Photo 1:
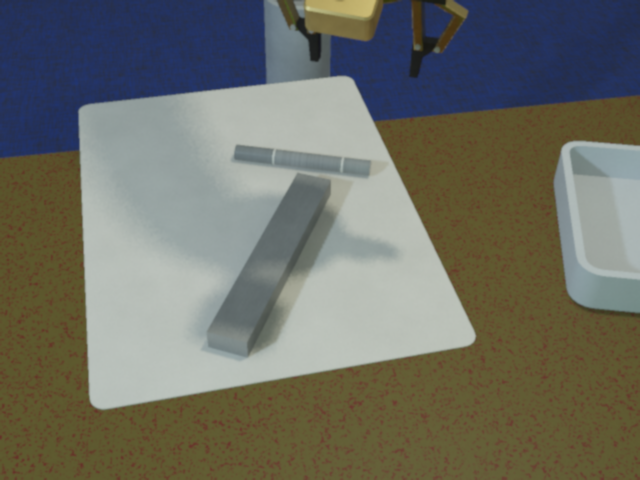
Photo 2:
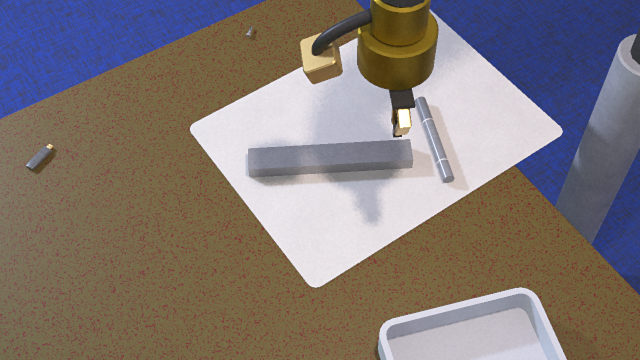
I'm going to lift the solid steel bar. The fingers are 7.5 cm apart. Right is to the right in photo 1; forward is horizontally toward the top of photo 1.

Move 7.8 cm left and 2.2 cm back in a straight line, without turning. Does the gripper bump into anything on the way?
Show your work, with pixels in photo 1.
Path of the gripper's tip: (364, 66) to (266, 79)
Height above the table: 17.6 cm to 17.6 cm
Nothing is in the way.
Answer: No
